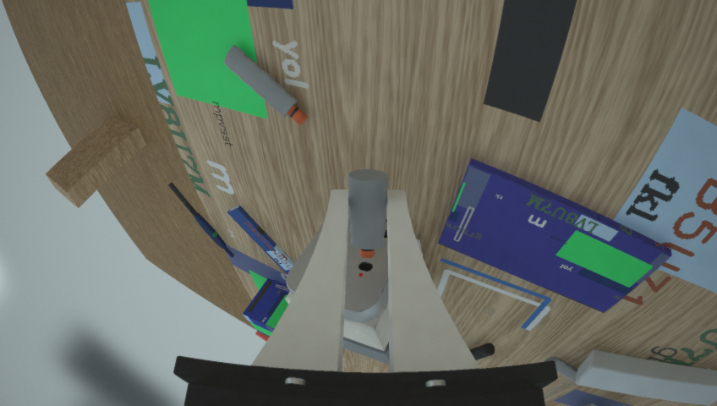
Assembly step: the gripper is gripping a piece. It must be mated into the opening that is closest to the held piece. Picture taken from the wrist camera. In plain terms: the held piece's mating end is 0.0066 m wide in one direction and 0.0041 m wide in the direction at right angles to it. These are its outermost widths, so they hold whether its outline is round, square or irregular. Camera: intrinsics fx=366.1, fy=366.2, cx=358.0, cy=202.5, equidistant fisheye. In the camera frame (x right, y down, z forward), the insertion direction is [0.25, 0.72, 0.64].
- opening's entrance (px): (365, 266)
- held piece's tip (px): (367, 254)
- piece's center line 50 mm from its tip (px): (368, 176)
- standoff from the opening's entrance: 12.0 mm
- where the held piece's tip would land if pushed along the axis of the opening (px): (372, 269)
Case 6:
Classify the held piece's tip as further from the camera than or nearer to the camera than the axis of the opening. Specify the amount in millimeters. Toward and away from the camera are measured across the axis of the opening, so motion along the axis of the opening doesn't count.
nearer, 3.7 mm
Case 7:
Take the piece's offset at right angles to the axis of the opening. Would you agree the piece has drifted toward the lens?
Yes
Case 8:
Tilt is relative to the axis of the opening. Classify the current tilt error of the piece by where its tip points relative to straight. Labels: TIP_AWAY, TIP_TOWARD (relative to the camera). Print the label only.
TIP_AWAY
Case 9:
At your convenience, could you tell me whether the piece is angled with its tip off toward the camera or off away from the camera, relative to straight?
Away
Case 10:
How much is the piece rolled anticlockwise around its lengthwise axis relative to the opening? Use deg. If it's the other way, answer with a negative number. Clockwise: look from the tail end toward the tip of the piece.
+23
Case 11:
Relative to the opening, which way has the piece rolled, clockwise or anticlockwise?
anticlockwise
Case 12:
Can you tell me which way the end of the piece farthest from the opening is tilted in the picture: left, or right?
Right
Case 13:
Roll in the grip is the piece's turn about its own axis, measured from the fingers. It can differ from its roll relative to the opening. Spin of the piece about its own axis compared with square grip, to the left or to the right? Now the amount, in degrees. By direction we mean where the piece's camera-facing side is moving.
left, 2 degrees
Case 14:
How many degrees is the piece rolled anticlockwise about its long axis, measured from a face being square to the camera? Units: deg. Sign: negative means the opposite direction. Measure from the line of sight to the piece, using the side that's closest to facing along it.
-2
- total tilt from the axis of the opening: 15 degrees
